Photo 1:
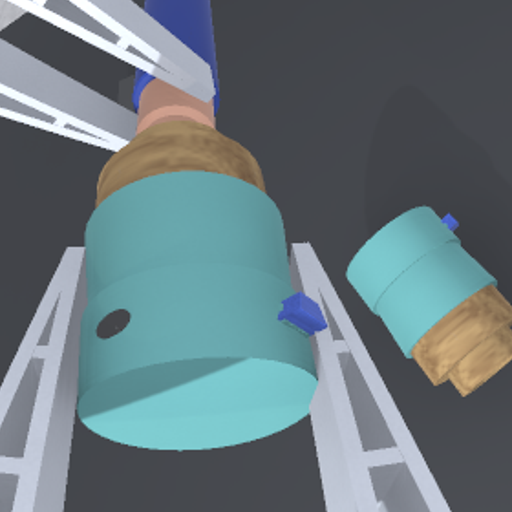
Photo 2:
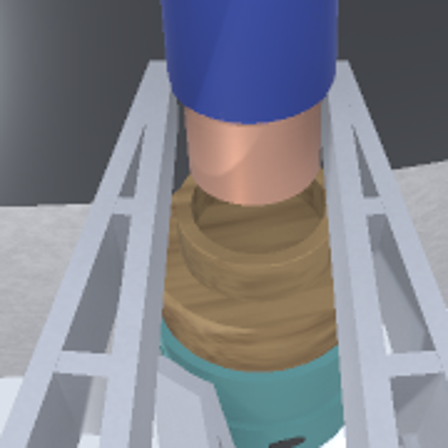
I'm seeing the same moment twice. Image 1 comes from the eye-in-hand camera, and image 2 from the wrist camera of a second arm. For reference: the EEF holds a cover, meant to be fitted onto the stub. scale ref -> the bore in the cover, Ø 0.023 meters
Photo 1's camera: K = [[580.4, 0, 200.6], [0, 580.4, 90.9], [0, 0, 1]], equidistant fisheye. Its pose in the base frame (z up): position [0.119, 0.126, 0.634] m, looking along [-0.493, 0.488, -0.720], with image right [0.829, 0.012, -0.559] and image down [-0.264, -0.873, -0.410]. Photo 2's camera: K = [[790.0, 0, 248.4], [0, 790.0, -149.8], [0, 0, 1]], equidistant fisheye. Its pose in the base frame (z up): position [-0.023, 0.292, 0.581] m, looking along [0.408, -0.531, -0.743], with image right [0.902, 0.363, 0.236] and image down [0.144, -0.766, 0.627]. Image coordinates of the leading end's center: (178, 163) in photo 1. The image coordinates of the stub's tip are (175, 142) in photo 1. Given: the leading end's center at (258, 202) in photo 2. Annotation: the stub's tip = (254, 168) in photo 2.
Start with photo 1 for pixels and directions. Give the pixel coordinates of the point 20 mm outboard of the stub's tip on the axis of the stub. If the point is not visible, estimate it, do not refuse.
(175, 195)
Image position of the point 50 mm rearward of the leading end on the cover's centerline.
(193, 339)
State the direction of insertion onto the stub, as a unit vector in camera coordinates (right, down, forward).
[-0.03, -0.55, 0.84]
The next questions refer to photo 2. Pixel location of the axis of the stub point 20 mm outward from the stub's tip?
(257, 248)
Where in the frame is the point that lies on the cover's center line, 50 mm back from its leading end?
(262, 349)
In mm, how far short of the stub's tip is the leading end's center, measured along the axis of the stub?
8.5 mm
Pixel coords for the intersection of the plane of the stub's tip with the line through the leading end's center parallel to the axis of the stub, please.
(257, 166)
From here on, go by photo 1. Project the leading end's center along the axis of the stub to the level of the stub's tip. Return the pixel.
(178, 142)
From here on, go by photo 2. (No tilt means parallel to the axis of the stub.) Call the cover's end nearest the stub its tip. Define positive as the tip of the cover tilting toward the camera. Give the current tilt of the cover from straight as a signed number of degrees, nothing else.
4
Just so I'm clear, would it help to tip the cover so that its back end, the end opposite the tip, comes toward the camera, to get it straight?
Yes
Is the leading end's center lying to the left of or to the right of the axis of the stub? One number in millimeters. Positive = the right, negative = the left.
0.4
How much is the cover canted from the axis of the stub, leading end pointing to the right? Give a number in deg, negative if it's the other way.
0
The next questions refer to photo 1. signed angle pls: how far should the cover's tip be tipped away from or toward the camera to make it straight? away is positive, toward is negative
+3°
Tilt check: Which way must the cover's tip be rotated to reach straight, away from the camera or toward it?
The tip must be rotated 3° away from the camera.
